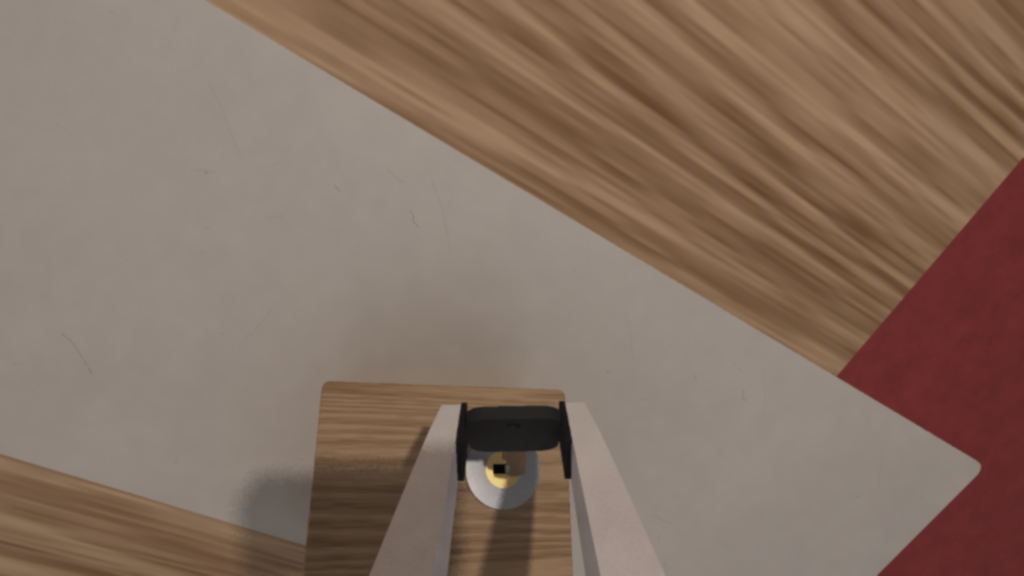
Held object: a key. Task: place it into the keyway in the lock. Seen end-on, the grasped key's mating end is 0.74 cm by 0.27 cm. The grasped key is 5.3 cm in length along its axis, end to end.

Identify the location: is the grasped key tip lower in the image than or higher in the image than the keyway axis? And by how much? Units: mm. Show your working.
Tip at (514, 472), keyway at (503, 468)
Gap along the axis ≈ 20.2 mm
Pushed straight in, it lands at (501, 476)
Its miss has a component of 7.9 px toward the bottom of the picture
Scale that way ≈ 2.83 px/mm
Offset = 7.9 / 2.83 = 2.8 mm
=> Lower, 2.8 mm
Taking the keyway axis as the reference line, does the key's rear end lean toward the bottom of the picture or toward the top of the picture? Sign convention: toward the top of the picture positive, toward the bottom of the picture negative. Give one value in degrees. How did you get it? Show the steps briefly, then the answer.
Tip at (514, 472)
50 mm back along its center line: (513, 416)
If it were straight, that would be at (559, 457)
The difference has a component of 40.4 px toward the top of the picture
At about 3.83 px/mm, that's 40.4 / 3.83 = 10.5 mm
Its rear end leans asin(10.5 / 50) = 12° that way, so its tip points toward the bottom of the picture
=> 12
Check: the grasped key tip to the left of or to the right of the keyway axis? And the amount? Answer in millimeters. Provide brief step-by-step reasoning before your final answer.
Tip at (514, 472), keyway at (503, 468)
Gap along the axis ≈ 20.2 mm
Pushed straight in, it lands at (501, 476)
Its miss has a component of 2.3 px to the left
Scale that way ≈ 2.66 px/mm
Offset = 2.3 / 2.66 = 0.9 mm
=> Left, 0.9 mm
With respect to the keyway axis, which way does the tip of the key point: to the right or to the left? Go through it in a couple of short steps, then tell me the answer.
Tip at (514, 472)
50 mm back along its center line: (513, 416)
If it were straight, that would be at (559, 457)
The difference has a component of 42.8 px to the left
At about 3.62 px/mm, that's 42.8 / 3.62 = 11.8 mm
Its rear end leans asin(11.8 / 50) = 14° that way, so its tip points to the right
=> Right
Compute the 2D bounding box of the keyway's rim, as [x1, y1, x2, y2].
[492, 464, 514, 473]
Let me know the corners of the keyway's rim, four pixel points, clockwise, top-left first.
(492, 464), (514, 464), (514, 473), (492, 473)
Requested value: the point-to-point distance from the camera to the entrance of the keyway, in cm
23.7 cm
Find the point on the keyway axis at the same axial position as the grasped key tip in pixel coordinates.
(516, 463)
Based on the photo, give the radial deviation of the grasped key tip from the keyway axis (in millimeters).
2.9 mm
